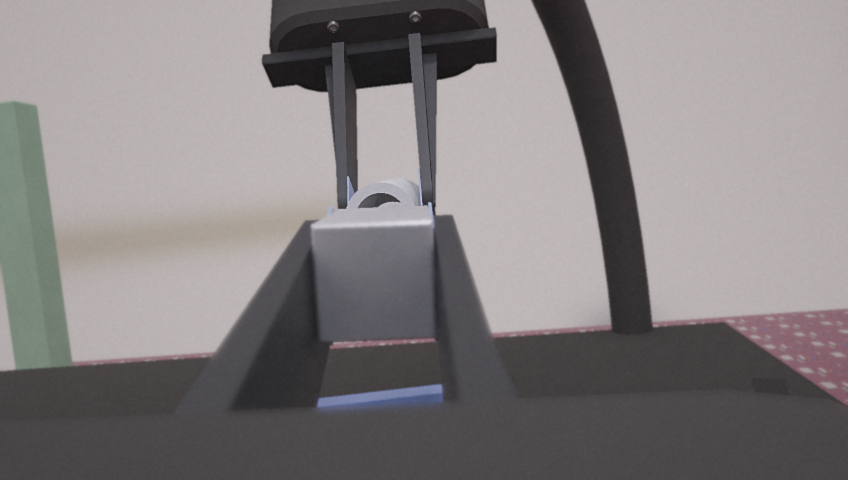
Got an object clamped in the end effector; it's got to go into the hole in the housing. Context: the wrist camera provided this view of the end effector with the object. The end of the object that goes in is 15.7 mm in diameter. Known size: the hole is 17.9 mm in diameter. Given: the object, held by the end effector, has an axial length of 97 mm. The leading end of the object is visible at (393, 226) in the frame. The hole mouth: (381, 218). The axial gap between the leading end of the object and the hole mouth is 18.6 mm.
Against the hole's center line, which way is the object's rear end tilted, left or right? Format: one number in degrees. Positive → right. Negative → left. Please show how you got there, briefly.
Leading end at (393, 226)
50 mm back along its center line: (386, 246)
If it were straight, that would be at (366, 247)
The difference has a component of 20.4 px right
At about 4.19 px/mm, that's 20.4 / 4.19 = 4.9 mm
Its rear end leans asin(4.9 / 50) = 6° that way, so its leading end points left
Answer: +6
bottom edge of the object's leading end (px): (393, 248)
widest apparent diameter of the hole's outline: 52 px
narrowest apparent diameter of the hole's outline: 51 px
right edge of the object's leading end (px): (415, 226)
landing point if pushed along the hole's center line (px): (400, 221)
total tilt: 6°
